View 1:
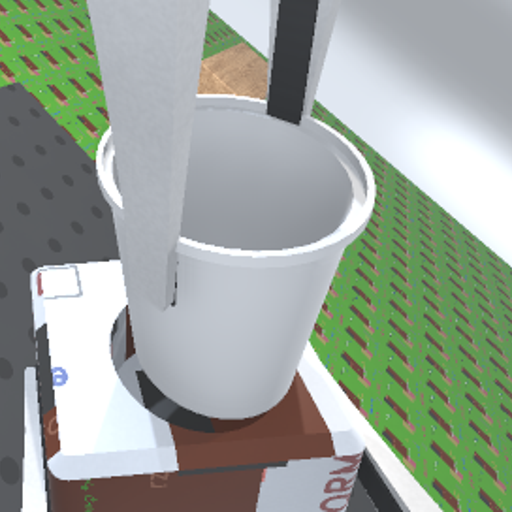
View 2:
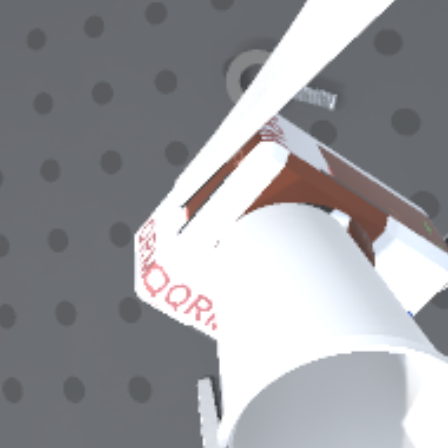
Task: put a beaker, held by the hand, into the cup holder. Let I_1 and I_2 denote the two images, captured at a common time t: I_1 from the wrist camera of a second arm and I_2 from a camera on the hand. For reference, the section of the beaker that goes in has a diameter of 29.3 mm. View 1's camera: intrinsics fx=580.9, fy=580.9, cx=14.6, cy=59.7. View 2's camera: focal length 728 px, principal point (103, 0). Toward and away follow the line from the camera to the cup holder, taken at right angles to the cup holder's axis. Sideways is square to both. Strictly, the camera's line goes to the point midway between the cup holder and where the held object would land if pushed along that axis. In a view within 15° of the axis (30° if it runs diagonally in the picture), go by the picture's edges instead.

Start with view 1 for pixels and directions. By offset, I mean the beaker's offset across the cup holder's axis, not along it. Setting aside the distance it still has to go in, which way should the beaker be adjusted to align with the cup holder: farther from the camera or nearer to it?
Nearer
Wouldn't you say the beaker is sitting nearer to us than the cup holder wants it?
No
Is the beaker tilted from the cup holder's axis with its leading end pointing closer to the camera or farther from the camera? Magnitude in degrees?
2° farther
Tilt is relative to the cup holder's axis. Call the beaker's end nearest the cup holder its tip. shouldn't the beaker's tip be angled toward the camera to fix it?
yes
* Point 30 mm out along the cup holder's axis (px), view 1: (203, 229)
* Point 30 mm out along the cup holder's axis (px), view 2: (338, 385)
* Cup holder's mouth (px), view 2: (298, 268)
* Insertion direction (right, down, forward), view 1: [0.07, 0.90, 0.43]
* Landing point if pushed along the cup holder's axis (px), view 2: (282, 261)
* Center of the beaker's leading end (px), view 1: (210, 343)
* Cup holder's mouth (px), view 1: (192, 350)
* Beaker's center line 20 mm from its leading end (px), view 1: (217, 268)
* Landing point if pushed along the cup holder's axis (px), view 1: (210, 345)
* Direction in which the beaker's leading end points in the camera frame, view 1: [0.10, 0.89, 0.45]
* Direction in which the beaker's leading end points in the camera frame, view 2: [-0.01, -0.31, 0.95]
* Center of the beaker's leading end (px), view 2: (283, 263)
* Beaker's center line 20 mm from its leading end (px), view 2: (310, 336)
